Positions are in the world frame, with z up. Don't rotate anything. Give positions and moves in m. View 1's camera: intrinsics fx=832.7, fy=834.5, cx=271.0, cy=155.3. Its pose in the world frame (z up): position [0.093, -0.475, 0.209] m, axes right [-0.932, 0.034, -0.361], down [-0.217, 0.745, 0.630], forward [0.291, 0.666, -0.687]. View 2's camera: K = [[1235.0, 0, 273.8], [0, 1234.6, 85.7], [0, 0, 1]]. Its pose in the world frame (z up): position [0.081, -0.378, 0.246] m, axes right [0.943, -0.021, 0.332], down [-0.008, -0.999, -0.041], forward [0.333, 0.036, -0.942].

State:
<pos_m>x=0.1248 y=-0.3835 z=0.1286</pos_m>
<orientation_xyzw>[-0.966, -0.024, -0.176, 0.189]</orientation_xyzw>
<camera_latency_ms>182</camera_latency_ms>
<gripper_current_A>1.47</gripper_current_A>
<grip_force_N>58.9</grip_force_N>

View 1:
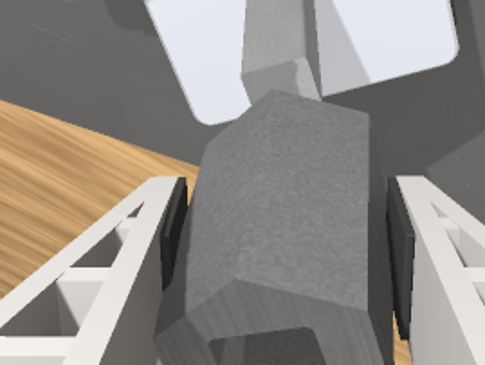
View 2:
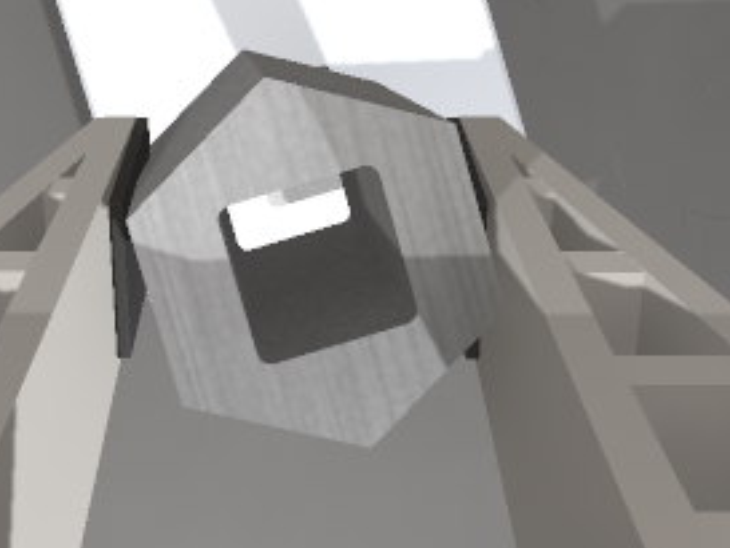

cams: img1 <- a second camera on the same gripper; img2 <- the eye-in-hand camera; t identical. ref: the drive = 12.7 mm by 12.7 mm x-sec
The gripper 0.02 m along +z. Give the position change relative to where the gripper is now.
x=0.0000 y=0.0000 z=0.0200
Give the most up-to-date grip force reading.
58.9 N
